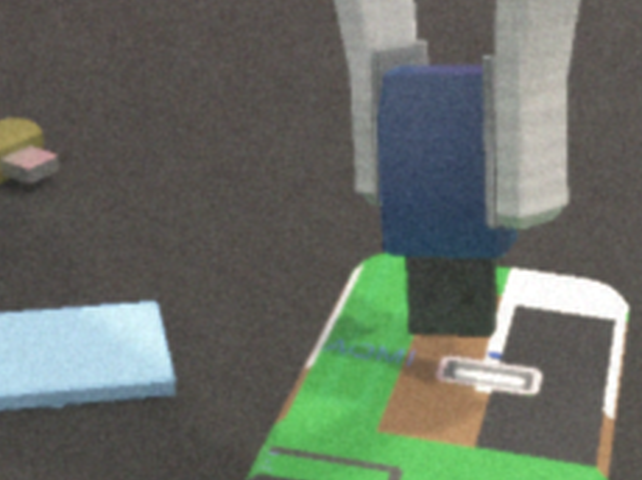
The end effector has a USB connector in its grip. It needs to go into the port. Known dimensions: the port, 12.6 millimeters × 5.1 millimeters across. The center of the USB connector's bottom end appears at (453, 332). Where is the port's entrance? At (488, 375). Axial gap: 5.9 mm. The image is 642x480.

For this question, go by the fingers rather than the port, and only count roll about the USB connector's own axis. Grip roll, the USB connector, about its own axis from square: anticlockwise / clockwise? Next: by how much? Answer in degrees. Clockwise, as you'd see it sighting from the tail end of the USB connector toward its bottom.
29.6 degrees anticlockwise
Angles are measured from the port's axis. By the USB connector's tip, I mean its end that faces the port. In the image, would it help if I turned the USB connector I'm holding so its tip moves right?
No
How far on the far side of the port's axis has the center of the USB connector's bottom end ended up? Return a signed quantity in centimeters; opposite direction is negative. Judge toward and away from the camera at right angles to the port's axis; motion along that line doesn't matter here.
0.08
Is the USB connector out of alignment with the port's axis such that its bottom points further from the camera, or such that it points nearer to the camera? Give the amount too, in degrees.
11.8 degrees nearer
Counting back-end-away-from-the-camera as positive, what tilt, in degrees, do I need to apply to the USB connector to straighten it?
-11.8 degrees
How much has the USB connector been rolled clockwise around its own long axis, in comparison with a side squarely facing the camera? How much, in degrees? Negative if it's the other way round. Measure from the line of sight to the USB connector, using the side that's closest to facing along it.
12.9
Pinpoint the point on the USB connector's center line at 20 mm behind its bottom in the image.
(448, 191)
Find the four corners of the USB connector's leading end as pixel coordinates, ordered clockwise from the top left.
(415, 325), (499, 328), (493, 338), (407, 335)
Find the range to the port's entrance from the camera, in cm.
20.0 cm
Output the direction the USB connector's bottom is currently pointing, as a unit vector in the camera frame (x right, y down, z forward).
[0.04, 0.96, 0.27]
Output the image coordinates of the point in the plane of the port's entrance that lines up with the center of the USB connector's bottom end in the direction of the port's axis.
(450, 368)
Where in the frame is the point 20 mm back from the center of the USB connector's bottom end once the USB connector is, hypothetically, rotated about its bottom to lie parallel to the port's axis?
(465, 201)
